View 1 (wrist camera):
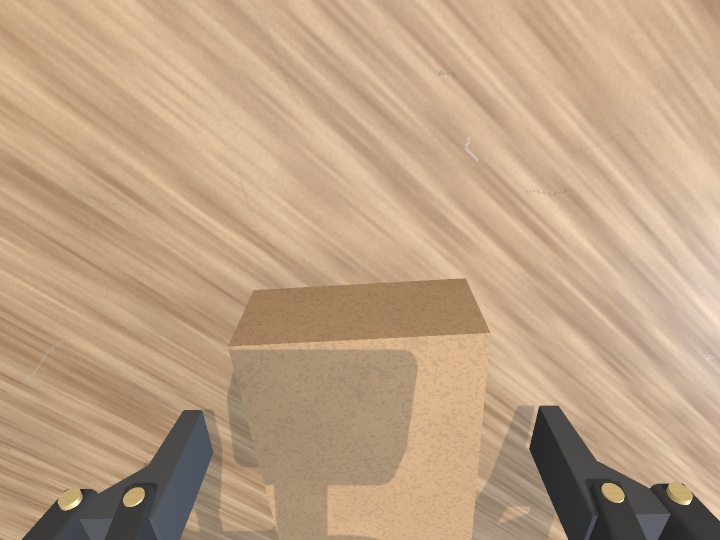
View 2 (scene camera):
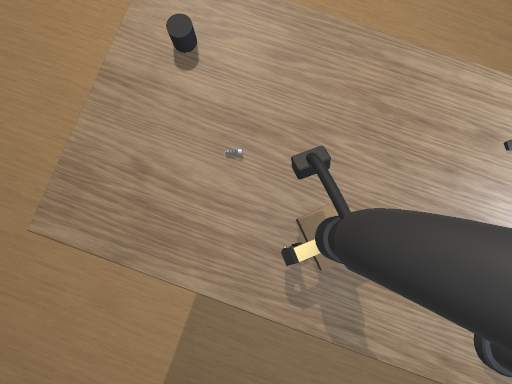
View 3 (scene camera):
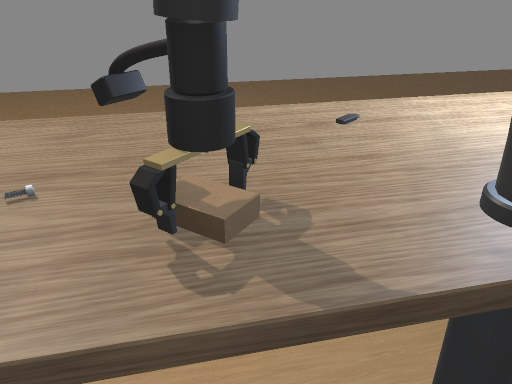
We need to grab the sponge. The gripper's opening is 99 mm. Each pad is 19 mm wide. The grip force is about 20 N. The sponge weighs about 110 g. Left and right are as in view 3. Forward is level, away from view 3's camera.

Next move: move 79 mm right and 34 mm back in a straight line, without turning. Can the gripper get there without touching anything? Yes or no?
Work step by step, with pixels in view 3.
Path of the gripper's tip: (205, 207) to (287, 225)
Height above the table: 10 mm to 10 mm
Nothing is in the way.
Answer: Yes
